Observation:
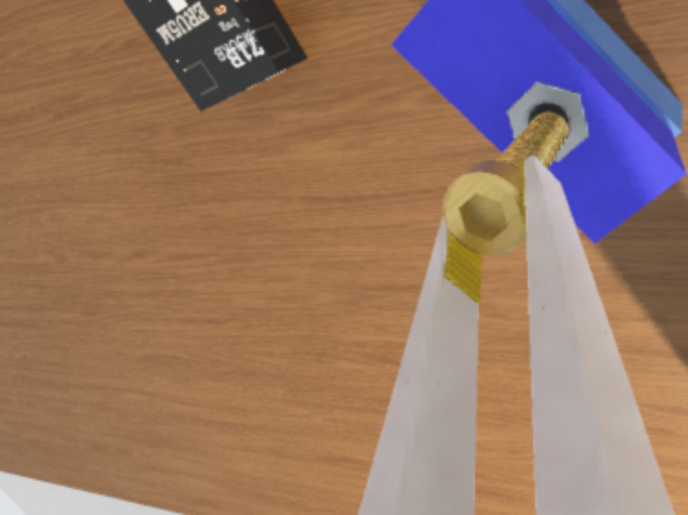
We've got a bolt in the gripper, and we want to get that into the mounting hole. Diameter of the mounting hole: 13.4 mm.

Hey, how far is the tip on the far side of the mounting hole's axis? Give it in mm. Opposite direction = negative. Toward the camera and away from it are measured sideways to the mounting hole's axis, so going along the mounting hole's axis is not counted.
-0.6
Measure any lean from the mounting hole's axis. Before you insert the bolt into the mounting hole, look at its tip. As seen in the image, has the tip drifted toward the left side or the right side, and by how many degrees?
The right side, 6 degrees
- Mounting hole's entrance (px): (547, 123)
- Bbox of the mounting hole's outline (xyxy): [527, 103, 568, 143]
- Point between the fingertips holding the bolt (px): (500, 196)
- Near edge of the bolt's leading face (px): (556, 113)
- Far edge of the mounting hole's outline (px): (541, 142)
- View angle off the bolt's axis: 20°
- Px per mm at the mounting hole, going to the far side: 2.9
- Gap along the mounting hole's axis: 6.7 mm
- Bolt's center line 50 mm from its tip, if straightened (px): (526, 198)
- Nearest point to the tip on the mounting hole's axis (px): (545, 130)
